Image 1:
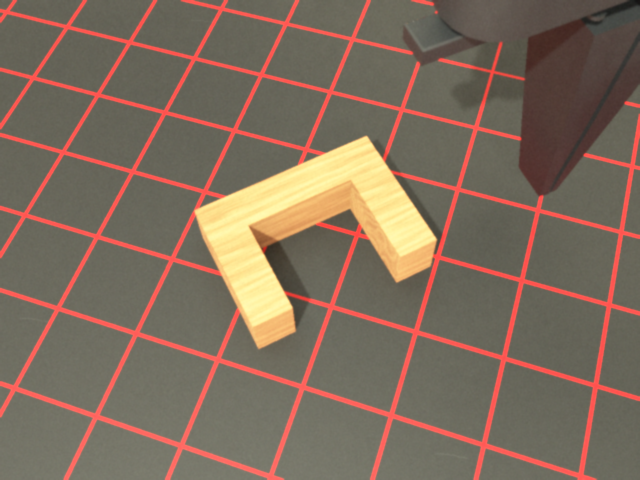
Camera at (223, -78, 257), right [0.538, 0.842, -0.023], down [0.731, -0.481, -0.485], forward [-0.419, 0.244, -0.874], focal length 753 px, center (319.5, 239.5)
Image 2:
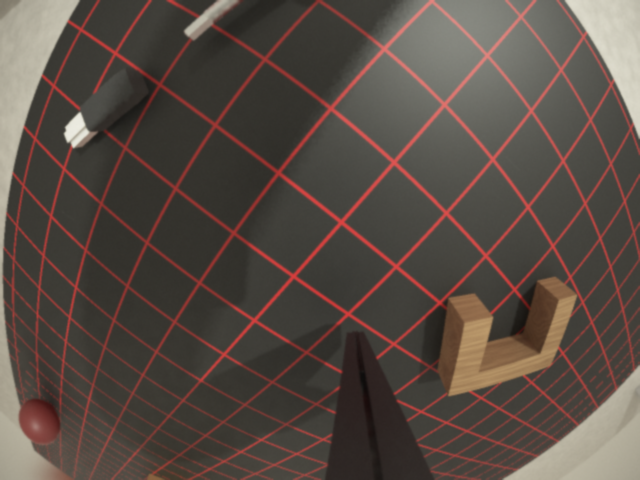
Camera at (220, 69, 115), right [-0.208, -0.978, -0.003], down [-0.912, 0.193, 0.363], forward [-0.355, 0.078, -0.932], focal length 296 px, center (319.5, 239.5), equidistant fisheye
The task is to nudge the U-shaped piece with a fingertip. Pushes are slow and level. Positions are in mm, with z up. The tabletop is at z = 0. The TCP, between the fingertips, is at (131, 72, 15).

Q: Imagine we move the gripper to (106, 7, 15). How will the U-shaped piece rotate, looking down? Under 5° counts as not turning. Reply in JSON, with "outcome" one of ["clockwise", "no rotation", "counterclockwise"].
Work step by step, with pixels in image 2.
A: The push goes from (354, 342) to (484, 348).
In image 2, it goes mostly right.
The center of mass is at (505, 344). Projected to the push's height, it's at (509, 349).
The push's line passes through the center of mass.
Pushing right, through the center of mass, slides it with almost no turn.
Answer: {"outcome": "no rotation"}

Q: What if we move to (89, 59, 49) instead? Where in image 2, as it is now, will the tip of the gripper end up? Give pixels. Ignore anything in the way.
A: (401, 447)

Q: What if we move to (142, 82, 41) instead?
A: (329, 372)
